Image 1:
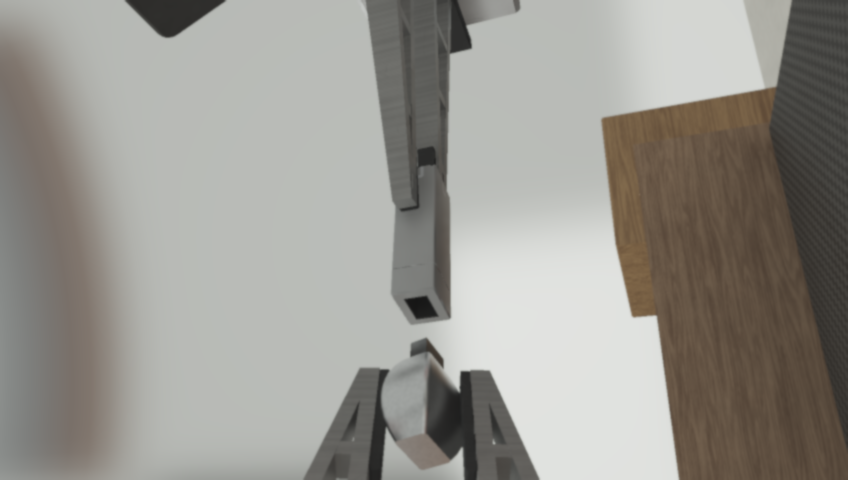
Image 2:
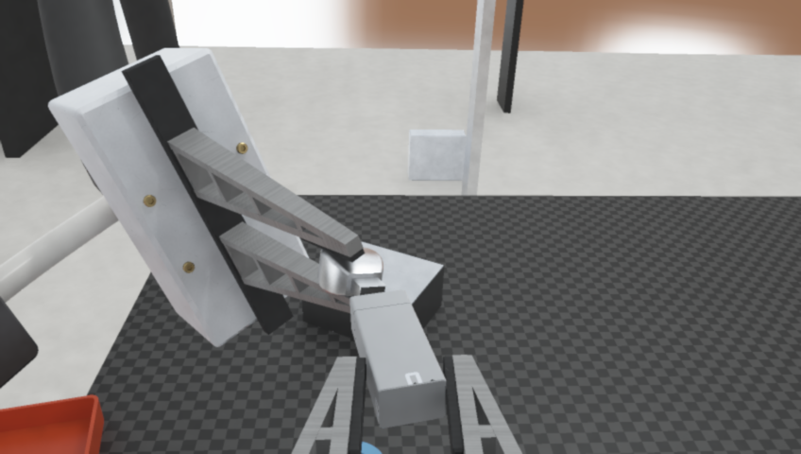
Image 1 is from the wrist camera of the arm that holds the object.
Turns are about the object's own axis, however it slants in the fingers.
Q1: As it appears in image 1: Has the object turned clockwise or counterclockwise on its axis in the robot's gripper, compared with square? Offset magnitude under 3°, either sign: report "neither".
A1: counterclockwise
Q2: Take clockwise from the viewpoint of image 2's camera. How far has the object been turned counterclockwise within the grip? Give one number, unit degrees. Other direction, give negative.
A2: -30
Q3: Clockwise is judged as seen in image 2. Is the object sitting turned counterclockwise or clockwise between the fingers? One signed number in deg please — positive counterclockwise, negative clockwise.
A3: -30
